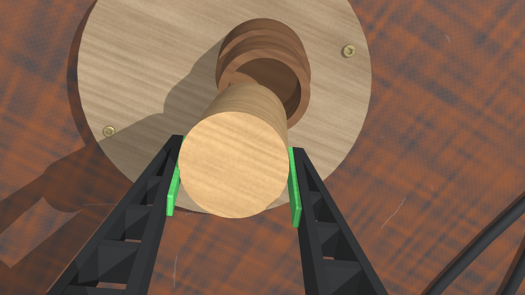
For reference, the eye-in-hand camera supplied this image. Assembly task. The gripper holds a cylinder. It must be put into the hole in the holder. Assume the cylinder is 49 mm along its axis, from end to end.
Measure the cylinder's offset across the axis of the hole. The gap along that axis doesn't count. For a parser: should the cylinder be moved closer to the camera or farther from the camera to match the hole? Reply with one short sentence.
It should be moved closer to the camera.
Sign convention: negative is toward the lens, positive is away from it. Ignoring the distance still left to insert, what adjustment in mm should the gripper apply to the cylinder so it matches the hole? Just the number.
-2.6
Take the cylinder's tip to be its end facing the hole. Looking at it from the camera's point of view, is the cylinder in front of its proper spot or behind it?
behind
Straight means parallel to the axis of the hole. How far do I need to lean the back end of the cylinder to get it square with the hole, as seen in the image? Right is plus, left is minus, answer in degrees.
3°
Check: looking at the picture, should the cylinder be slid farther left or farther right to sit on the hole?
Farther right
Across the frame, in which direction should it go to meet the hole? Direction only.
right
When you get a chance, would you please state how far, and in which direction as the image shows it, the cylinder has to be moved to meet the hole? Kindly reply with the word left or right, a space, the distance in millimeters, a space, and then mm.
right 5.8 mm
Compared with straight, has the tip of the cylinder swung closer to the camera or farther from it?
farther
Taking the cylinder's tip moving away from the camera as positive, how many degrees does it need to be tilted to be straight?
-11°
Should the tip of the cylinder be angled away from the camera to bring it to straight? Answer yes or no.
no
